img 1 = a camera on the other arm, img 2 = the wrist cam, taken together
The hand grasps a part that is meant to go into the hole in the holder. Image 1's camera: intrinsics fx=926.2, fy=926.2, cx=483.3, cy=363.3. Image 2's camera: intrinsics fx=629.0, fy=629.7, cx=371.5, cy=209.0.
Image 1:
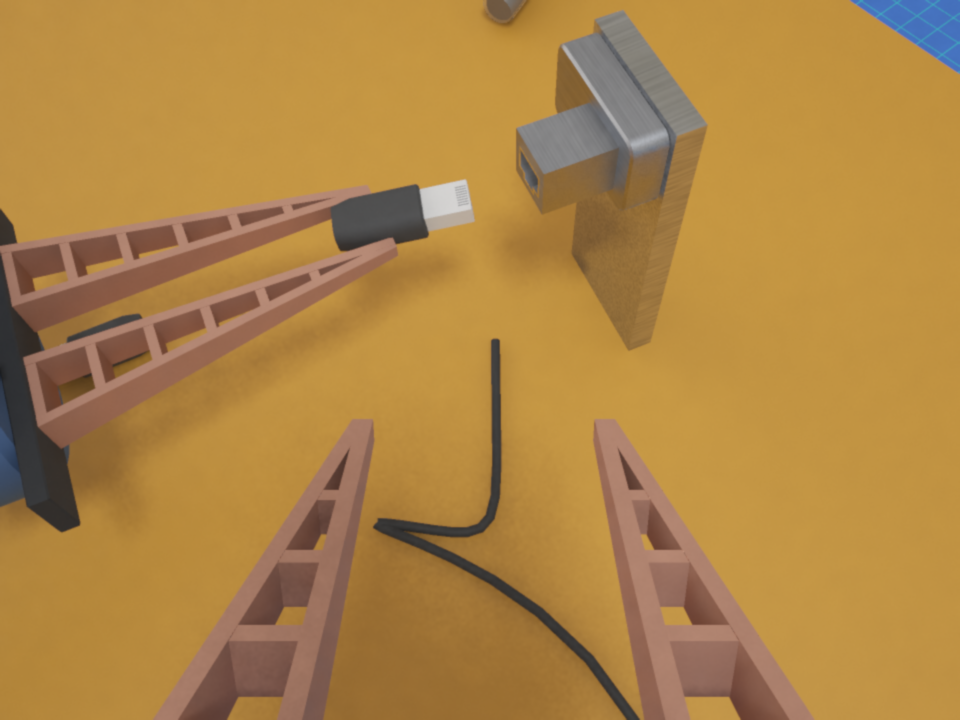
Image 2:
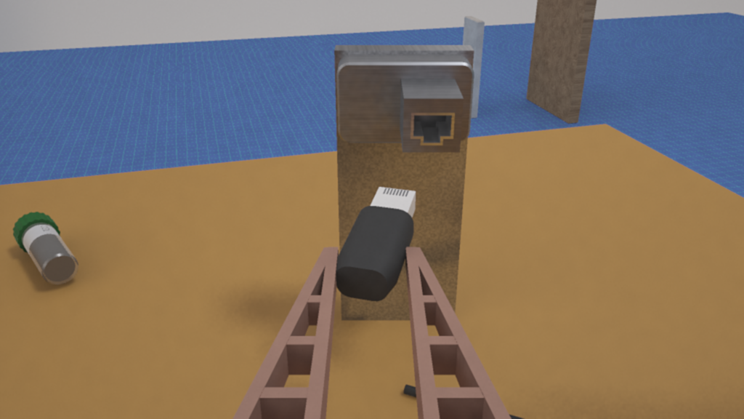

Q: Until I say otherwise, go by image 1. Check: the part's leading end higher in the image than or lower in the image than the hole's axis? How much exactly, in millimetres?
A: 2.1 mm lower
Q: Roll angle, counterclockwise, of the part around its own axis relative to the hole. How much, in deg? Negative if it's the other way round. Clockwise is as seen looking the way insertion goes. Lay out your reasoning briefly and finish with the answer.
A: Across its tip, its midline runs from [467, 185] to [473, 215]
Matched to the hole, that would run from [467, 185] to [473, 215]
So it's rolled about 0°
Answer: 0
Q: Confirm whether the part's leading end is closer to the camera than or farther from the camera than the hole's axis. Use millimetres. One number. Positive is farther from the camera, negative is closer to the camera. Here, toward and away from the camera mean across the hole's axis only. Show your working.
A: Image 1: tip at [470, 200], hole at [529, 172]
Image 2: tip at [397, 197], hole at [432, 125]
Let g be the gap along the axis, d the offset away from image 1's camera, and s the offset downward in image 1
s ≈ 2.1 mm
In image 1 it looks 20.0 mm out along the axis: 0.96 g + 0.28 d = 20.0
In image 2 it looks -16.2 mm across the axis (right is positive): -0.8 d + 0.59 s = -16.2
Solving: g = 14.5 mm, d = 21.8 mm
Answer: +21.8
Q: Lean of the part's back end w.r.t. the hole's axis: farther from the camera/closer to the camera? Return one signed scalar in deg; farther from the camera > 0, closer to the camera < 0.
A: +14
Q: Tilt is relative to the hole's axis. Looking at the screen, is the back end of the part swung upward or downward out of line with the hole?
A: upward
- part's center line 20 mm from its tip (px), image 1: [407, 213]
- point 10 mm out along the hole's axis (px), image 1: [497, 183]
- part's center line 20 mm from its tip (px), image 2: [382, 233]
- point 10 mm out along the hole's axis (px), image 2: [435, 136]
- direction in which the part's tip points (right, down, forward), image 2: [0.25, -0.53, 0.81]
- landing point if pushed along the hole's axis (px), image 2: [395, 178]
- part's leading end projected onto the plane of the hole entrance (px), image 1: [512, 185]
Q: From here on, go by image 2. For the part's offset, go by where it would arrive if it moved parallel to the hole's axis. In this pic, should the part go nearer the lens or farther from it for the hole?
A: Nearer
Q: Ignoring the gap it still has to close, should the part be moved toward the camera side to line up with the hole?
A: Yes
